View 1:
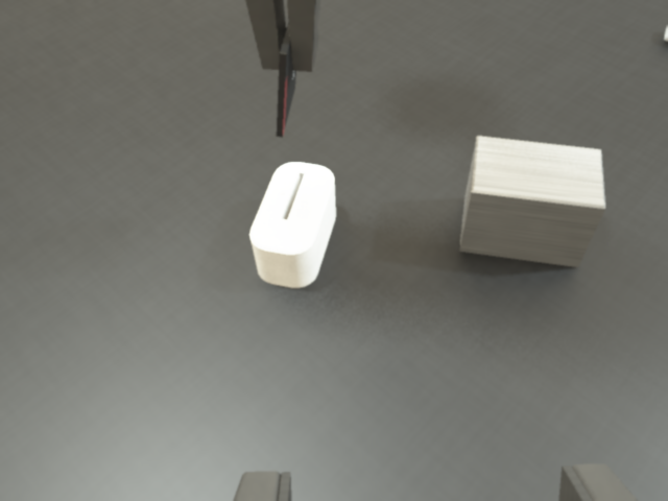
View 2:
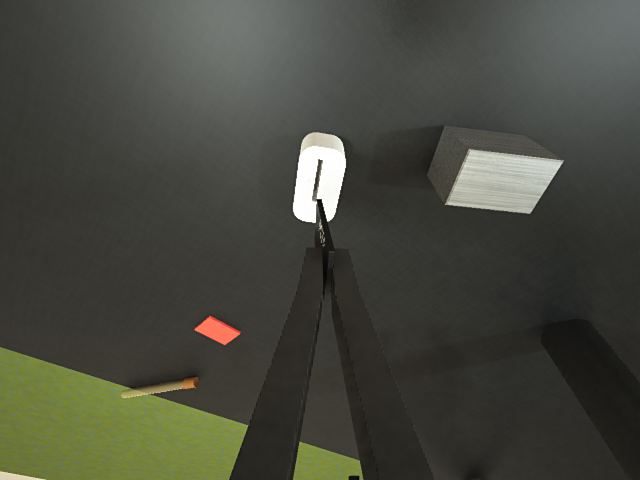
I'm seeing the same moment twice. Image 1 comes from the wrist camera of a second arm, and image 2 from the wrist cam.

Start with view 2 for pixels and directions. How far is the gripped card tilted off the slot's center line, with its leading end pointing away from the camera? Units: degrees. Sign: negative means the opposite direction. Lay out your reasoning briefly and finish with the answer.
If it were straight, the gripped card would be seen about 34° from end-on
It's seen about 36° from end-on
Its rear end leans 36 - 34 = 2° further from the camera, so its leading end points nearer to the camera
Answer: -2

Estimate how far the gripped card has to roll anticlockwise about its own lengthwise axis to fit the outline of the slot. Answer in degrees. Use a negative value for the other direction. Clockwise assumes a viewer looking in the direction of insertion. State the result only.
-6

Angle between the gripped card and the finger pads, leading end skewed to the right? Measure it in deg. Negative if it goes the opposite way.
-8

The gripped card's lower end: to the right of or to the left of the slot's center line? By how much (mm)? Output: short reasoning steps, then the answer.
Leading end at [317, 223], slot at [317, 181]
Gap along the axis ≈ 39.8 mm
Pushed straight in, it lands at [318, 180]
Its miss has a component of 1.6 px to the right
Scale that way ≈ 1.92 px/mm
Offset = 1.6 / 1.92 = 0.8 mm
Answer: Right, 0.8 mm

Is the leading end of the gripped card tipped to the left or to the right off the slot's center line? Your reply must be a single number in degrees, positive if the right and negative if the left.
-8

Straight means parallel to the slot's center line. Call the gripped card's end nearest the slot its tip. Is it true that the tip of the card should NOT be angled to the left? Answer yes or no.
yes
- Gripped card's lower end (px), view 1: [286, 111]
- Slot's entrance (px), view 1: [293, 195]
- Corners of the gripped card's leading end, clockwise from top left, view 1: [289, 87], [295, 88], [282, 138], [276, 136]
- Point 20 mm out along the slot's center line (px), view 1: [288, 156]
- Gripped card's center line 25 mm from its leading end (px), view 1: [289, 47]
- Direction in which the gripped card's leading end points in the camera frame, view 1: [-0.11, 0.58, 0.81]
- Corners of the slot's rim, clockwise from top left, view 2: [318, 158], [323, 159], [316, 202], [311, 201]
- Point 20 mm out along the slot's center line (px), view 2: [316, 200]
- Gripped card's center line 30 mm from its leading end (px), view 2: [328, 274]
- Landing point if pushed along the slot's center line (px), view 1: [295, 194]

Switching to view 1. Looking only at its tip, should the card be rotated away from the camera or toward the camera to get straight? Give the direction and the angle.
Toward the camera, 3°

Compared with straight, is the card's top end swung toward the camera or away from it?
The top end is swung toward the camera.
